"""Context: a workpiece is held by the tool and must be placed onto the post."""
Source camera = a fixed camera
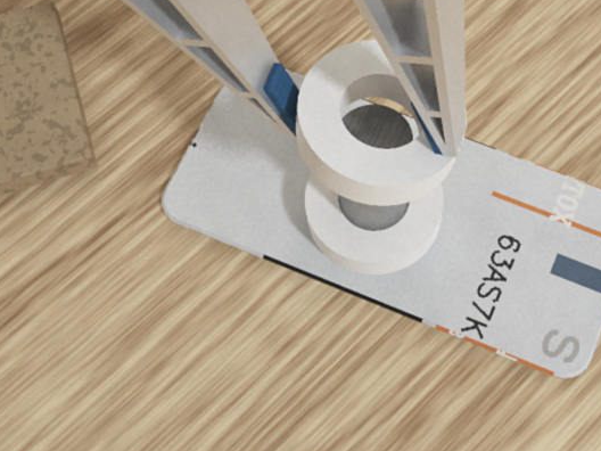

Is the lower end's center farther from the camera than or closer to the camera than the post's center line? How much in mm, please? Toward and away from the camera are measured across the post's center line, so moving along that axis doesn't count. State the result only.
closer, 1 mm

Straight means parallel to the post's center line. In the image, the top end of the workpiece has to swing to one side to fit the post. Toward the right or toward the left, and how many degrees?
Toward the left, 8°

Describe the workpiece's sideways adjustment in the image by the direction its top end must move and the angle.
Left, 8°

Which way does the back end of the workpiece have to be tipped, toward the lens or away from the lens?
Toward the lens

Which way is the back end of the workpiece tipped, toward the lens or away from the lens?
Away from the lens

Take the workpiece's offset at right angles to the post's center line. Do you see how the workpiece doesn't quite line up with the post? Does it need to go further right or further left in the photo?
It needs to go further left.

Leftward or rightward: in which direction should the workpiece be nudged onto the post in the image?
Leftward
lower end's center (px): [377, 133]
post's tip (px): [373, 139]
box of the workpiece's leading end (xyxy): [296, 64, 457, 205]
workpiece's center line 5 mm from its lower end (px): [380, 120]
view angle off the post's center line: 29°
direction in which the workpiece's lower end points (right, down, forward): [-0.14, 0.36, 0.92]
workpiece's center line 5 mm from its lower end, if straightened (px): [377, 121]
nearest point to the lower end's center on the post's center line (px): [373, 127]
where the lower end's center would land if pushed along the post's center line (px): [377, 144]
